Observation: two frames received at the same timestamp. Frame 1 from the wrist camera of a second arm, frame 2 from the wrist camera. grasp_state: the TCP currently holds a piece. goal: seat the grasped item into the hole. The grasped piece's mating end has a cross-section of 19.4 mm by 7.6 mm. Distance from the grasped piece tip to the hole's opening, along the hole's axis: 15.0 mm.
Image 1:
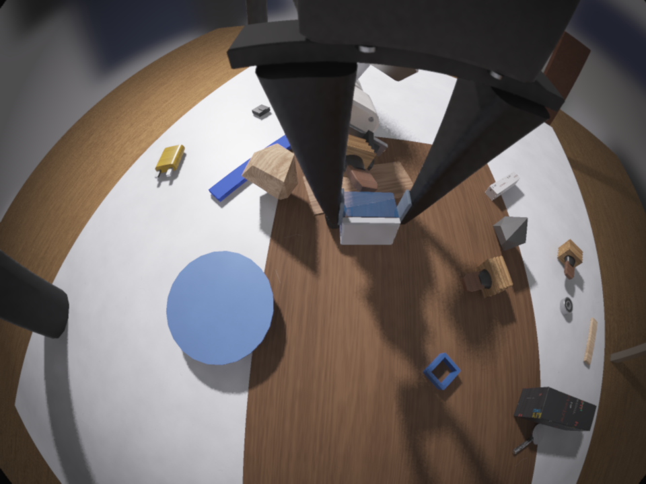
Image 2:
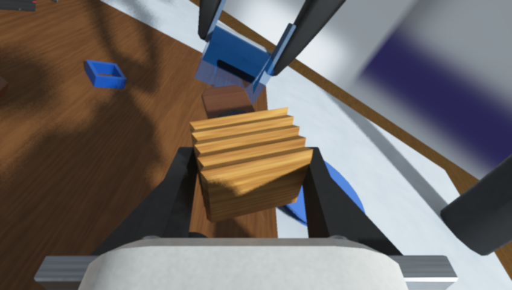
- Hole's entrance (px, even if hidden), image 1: (365, 203)
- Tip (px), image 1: (368, 190)
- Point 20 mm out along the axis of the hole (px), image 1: (362, 183)
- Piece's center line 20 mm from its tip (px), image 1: (357, 172)
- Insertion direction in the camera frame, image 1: [0.00, 0.81, -0.58]
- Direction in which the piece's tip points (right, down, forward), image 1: [0.32, 0.79, -0.52]
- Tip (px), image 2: (221, 91)
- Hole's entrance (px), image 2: (233, 75)
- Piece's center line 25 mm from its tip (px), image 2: (235, 130)
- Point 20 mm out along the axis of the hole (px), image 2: (231, 97)
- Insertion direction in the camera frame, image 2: [0.00, -0.68, 0.73]
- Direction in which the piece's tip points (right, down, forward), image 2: [-0.29, -0.74, 0.61]
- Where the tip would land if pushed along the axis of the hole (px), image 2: (223, 75)
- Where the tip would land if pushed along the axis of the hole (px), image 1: (371, 206)
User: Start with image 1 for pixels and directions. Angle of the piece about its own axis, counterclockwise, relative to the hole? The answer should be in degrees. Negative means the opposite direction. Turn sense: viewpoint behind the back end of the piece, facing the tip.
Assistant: 25.8
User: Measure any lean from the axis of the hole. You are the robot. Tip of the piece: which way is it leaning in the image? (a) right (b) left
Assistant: a
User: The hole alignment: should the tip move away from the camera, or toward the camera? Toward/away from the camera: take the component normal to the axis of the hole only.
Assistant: Toward
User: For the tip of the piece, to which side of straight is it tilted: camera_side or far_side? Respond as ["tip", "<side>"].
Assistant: ["tip", "far_side"]
